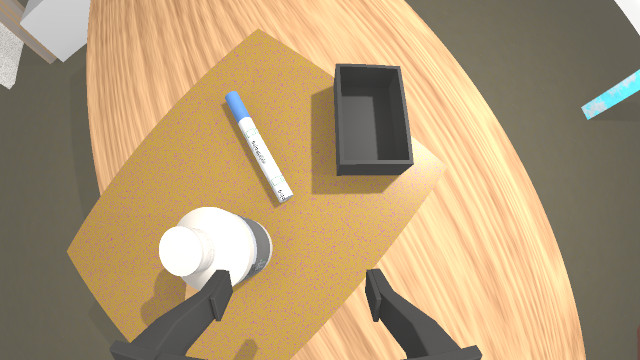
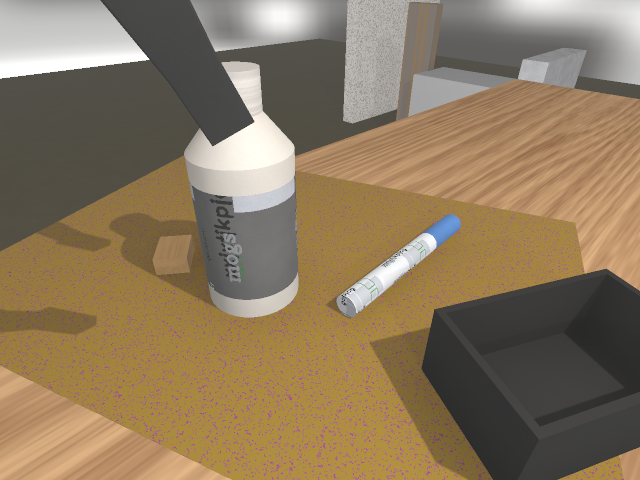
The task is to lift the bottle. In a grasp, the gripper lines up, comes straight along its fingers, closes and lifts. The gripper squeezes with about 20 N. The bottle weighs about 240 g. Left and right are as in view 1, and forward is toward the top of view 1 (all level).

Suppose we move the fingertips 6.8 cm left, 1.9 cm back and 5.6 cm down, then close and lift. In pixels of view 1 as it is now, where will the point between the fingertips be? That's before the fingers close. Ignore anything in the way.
(210, 292)

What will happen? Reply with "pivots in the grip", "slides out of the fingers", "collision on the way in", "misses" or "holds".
slides out of the fingers

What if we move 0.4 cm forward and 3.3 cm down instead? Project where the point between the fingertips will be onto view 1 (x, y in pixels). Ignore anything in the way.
(300, 268)

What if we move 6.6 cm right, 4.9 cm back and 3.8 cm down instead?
(400, 339)
